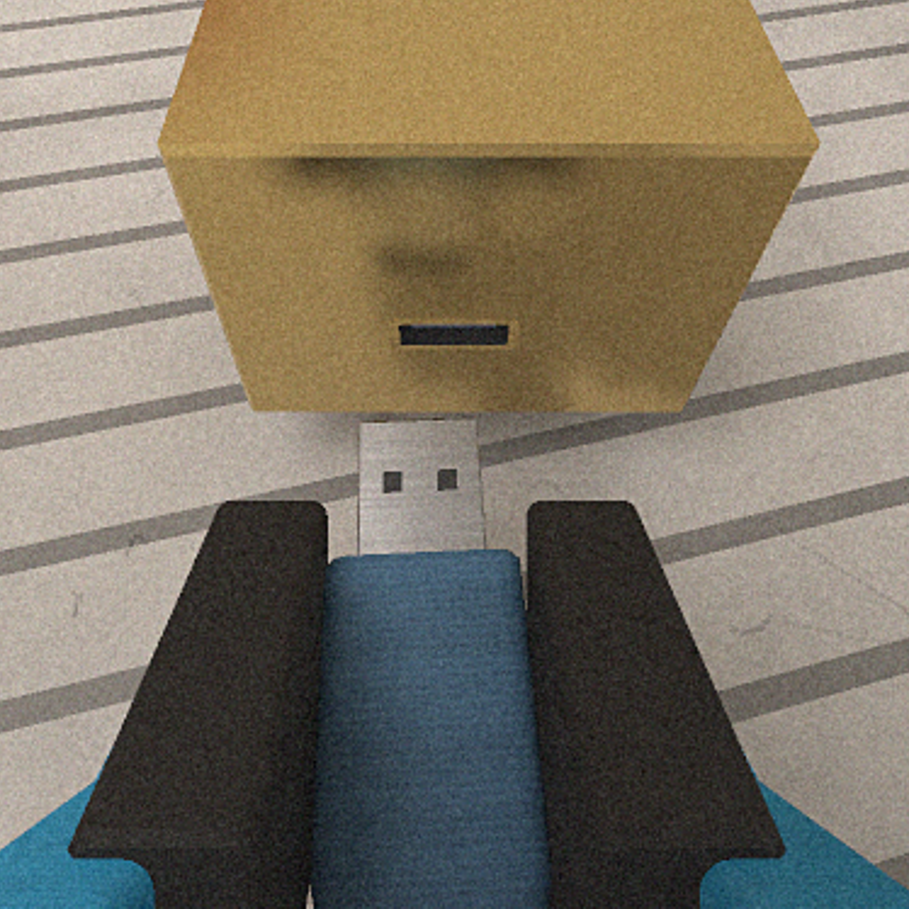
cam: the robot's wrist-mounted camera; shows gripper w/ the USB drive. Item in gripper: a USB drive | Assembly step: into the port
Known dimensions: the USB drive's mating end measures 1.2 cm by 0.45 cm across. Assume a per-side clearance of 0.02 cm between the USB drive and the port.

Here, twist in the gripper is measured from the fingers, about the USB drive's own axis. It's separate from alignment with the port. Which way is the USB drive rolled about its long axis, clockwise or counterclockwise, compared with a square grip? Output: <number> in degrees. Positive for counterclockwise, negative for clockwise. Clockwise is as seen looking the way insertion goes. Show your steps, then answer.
Across its tip, its midline runs from (360, 428) to (475, 423)
Square in the fingers, that would run from (360, 428) to (475, 423)
So it's rolled about 0°
Answer: 0

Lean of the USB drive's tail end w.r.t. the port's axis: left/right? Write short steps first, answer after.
Tip at (418, 425)
30 mm back along its center line: (430, 842)
If it were straight, that would be at (414, 843)
The difference has a component of 15.4 px right
At about 13.17 px/mm, that's 15.4 / 13.17 = 1.2 mm
Its tail end leans asin(1.2 / 30) = 2° that way, so its tip points left
Answer: Right

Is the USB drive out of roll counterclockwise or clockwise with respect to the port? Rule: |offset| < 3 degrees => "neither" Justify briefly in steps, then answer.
Across its tip, its midline runs from (360, 428) to (475, 423)
Matched to the port, that would run from (360, 428) to (475, 423)
So it's rolled about 0°
Answer: neither

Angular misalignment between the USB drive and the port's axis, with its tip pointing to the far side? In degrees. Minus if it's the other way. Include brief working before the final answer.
If it were straight, the USB drive would be seen about 68° from end-on
It's seen about 72° from end-on
Its tail end leans 72 - 68 = 4° to the far side, so its tip points to the near side
Answer: -4

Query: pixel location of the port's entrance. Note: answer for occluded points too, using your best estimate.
(453, 334)

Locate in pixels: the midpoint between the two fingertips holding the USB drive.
(426, 630)

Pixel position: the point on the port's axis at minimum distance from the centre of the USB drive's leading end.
(456, 425)

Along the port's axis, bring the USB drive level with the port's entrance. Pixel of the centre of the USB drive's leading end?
(419, 335)

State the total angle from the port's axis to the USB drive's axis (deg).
5

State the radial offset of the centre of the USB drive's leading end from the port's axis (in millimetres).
4.0
